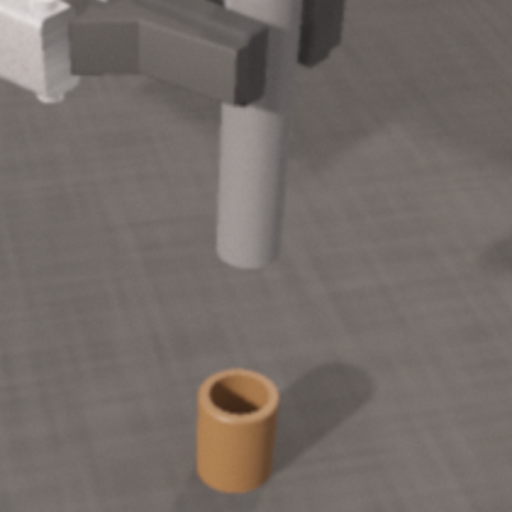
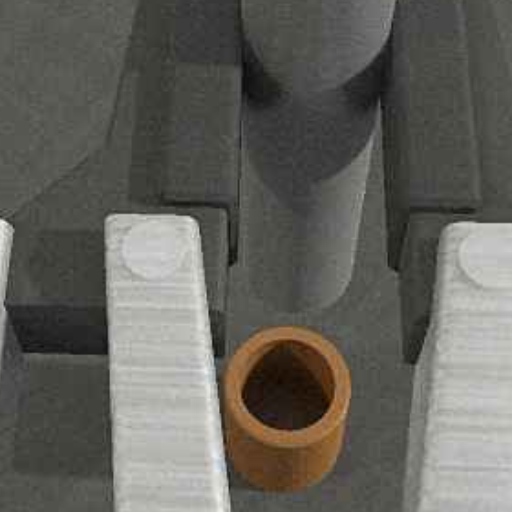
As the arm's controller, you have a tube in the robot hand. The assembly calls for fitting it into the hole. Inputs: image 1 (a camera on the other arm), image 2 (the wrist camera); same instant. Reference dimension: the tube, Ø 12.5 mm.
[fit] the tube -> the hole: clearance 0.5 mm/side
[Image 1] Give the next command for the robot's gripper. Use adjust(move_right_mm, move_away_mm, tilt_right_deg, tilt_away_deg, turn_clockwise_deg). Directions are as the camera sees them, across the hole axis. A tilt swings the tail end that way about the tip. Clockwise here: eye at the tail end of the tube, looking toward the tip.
adjust(-0.2, 0.4, 0, 0, 0)
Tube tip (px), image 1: [248, 249]
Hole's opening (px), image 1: [239, 394]
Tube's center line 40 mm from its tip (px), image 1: [261, 42]
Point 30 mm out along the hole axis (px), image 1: [246, 279]
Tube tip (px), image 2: [297, 263]
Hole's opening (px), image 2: [287, 384]
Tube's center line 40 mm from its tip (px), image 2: [313, 59]
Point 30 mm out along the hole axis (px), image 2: [293, 293]
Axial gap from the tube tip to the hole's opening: 37 mm
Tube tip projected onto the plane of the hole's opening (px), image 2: [288, 381]
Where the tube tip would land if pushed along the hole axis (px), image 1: [239, 395]
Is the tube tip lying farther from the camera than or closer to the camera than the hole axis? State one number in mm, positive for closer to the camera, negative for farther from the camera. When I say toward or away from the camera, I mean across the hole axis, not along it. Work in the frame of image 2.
0
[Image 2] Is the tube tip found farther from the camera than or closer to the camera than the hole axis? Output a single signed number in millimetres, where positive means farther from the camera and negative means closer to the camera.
0
